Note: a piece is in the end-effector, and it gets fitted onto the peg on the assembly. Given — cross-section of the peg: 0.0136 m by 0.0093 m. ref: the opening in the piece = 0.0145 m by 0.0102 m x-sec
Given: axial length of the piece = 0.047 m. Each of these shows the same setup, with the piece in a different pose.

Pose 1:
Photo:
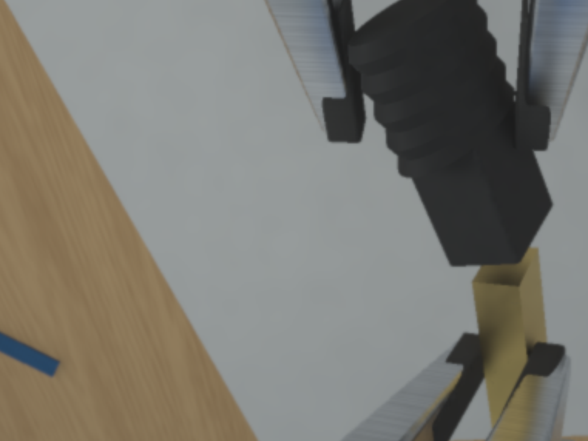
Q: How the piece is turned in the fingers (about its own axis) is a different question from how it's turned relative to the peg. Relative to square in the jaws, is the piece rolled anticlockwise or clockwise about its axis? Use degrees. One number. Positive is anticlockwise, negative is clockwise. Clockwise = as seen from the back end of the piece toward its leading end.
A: -22.7

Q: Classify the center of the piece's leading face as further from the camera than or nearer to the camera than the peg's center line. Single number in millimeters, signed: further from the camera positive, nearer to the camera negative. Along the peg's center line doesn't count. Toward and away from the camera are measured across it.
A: 0

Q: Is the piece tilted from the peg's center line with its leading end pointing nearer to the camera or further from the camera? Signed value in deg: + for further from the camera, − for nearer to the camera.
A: -0.5

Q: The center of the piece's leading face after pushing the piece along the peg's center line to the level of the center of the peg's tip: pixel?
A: (506, 264)

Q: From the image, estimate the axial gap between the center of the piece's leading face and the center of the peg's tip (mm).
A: 7 mm

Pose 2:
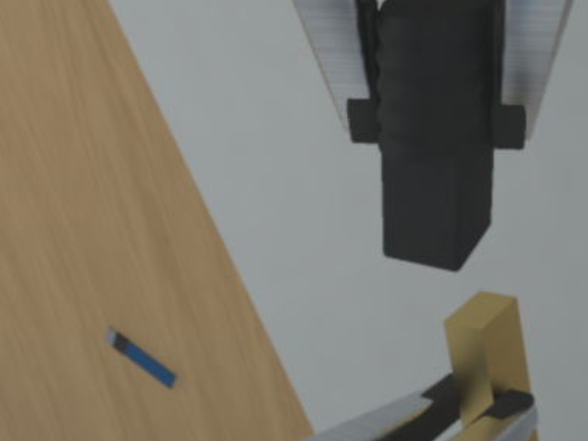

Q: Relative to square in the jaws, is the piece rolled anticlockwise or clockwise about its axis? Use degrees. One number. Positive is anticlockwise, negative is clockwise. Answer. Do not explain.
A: -17.1

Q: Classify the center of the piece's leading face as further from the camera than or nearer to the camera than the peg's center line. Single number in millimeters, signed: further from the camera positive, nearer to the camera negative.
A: -6

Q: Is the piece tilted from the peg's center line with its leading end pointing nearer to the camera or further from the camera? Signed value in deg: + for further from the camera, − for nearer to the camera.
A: 8.6

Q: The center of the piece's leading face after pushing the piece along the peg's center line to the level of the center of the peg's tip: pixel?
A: (454, 328)

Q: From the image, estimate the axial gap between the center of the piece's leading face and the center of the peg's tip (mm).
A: 19 mm

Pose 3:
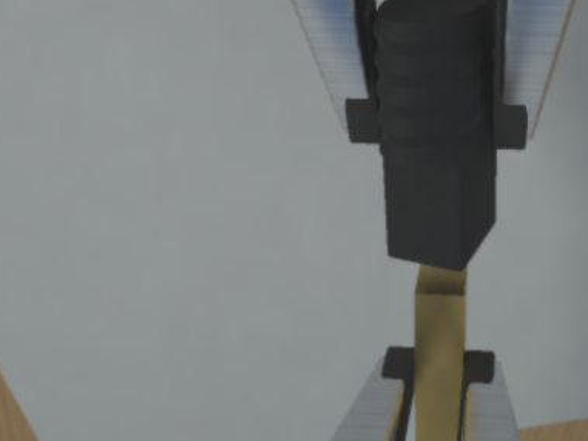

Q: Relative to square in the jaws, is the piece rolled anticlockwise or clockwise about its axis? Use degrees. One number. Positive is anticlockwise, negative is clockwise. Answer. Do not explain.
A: -18.0

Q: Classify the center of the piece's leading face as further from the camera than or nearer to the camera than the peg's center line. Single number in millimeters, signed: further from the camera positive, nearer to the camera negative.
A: 2

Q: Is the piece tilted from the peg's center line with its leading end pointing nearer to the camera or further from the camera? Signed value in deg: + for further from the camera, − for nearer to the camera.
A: 0.9

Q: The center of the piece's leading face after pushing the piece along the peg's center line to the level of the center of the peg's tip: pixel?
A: (443, 269)

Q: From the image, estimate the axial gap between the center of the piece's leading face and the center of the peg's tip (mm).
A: 7 mm
